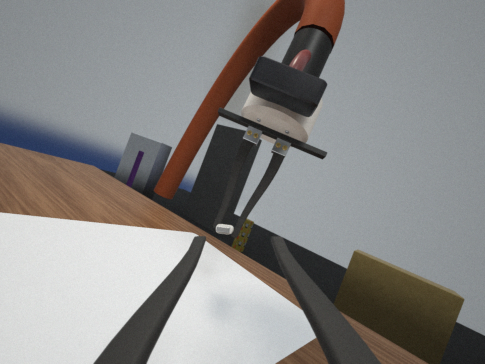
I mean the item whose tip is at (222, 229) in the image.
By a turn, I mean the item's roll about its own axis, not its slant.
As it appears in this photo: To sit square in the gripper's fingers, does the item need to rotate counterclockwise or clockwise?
clockwise

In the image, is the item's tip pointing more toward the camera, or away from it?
toward

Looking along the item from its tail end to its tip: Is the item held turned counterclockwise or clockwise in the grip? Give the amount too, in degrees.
clockwise, 18°
